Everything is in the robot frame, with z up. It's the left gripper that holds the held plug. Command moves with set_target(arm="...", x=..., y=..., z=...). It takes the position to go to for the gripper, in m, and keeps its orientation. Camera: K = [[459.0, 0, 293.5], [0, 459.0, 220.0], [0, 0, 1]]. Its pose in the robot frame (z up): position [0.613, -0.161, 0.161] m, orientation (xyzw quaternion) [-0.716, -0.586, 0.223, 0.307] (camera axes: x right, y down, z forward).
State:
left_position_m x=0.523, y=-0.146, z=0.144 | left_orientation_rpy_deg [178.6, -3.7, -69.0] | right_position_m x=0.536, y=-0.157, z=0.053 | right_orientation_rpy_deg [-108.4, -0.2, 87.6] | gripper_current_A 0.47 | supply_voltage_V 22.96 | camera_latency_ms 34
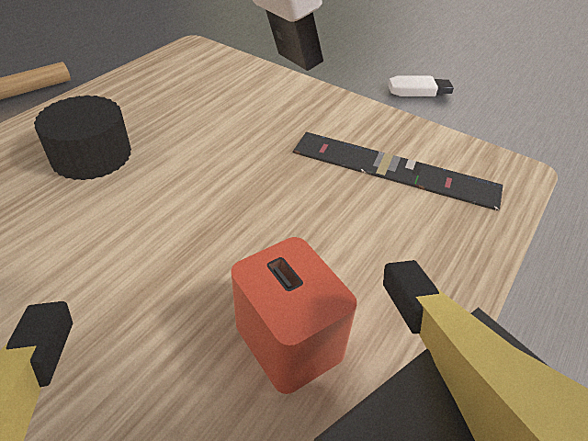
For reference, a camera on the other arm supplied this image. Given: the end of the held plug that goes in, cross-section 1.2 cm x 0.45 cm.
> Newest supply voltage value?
22.96 V
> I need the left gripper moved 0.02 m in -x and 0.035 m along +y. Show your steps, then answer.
Now at x=0.523, y=-0.146, z=0.144
Move by x=-0.020, y=0.035, z=0.000
x: 0.523 - 0.020 = 0.503
y: -0.146 + 0.035 = -0.111
z: 0.144 + 0.000 = 0.144
Answer: set_target(arm="left", x=0.503, y=-0.111, z=0.144)
